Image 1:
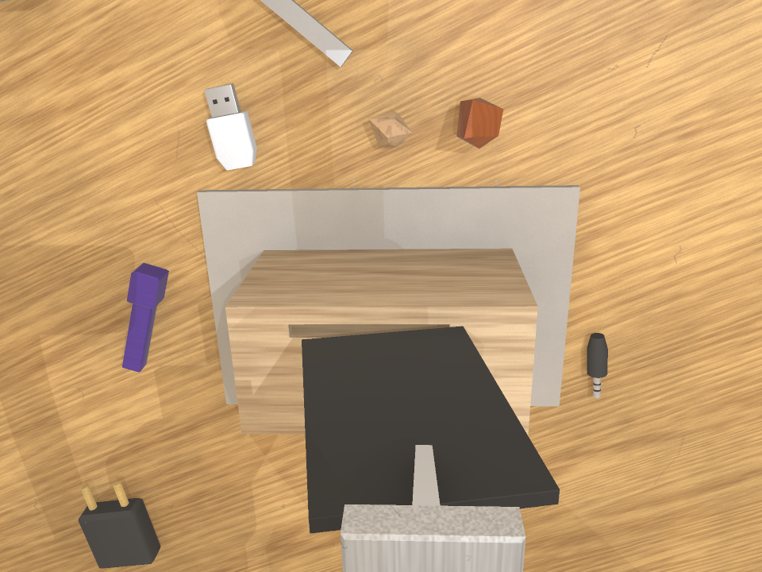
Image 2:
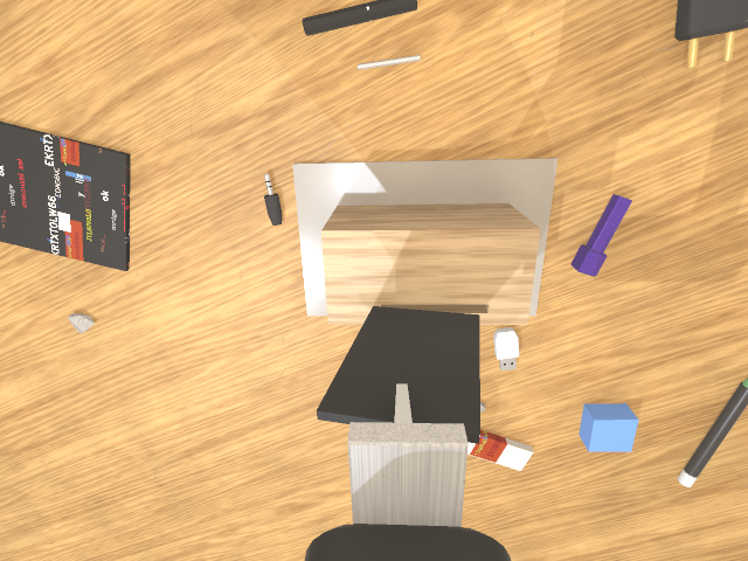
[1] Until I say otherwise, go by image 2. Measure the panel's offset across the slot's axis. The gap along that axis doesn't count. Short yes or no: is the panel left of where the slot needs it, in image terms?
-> Yes
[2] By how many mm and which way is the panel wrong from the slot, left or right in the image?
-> 5.7 mm left
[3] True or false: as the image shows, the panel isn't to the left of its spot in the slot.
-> False
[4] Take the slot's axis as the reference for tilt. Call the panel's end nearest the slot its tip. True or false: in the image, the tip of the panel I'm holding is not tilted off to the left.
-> True
